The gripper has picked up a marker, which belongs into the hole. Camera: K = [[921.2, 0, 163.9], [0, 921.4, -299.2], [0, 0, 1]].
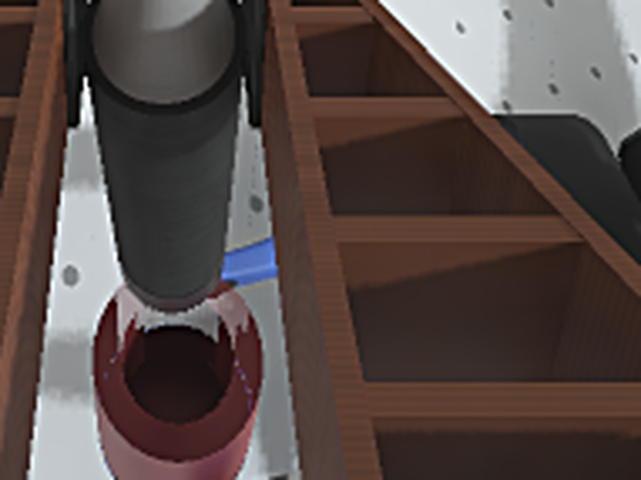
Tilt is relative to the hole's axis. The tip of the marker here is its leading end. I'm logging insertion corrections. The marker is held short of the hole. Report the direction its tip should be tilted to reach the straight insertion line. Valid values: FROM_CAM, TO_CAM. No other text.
TO_CAM
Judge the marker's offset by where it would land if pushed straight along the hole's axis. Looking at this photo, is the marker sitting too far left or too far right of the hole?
It's sitting too far left.
